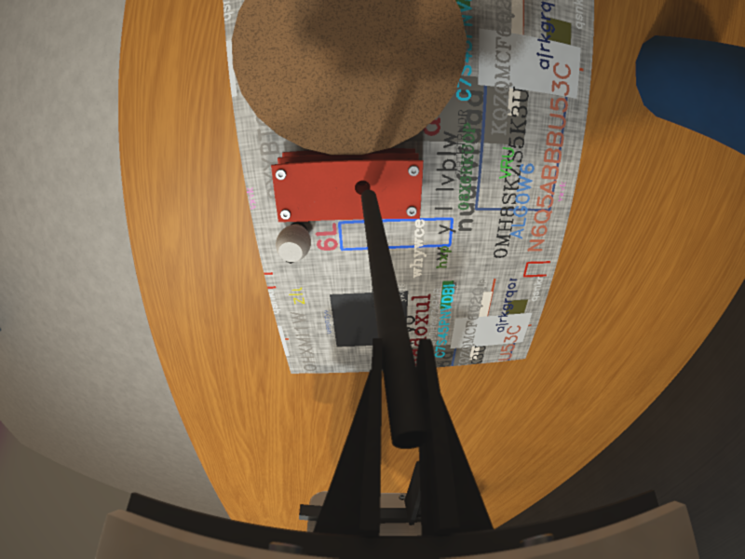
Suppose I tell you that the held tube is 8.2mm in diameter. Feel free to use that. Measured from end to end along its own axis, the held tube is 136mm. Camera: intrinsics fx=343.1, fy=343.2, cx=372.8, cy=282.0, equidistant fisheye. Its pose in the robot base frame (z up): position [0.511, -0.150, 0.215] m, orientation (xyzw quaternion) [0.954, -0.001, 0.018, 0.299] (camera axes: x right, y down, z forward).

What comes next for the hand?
Tilt the held tube's rear end 2° left, pivoting on its tip. Move the held tube 3.1 mm left and 0.9 mm towards the camera. Then guide it straight in.
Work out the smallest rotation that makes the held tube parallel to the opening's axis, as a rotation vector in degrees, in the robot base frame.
[0, -2, 0]
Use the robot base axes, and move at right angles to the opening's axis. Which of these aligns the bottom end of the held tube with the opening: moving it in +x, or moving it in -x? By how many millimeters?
3.2 mm -x
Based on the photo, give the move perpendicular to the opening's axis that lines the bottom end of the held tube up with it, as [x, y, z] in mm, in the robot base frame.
[-3.2, 0.8, 0.0]
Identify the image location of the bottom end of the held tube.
[368, 196]
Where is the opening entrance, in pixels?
[362, 187]
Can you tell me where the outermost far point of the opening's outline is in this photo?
[362, 195]
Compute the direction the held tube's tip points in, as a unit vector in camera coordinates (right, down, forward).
[-0.08, -0.57, 0.82]
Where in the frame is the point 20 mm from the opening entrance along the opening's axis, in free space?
[362, 200]
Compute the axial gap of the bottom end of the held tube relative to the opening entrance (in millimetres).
12.6
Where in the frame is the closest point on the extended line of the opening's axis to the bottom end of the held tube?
[362, 195]
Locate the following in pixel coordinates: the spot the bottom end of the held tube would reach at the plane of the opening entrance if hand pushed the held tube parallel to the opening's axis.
[368, 189]
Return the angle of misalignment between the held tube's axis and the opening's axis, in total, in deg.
2
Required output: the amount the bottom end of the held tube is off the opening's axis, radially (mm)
3.2
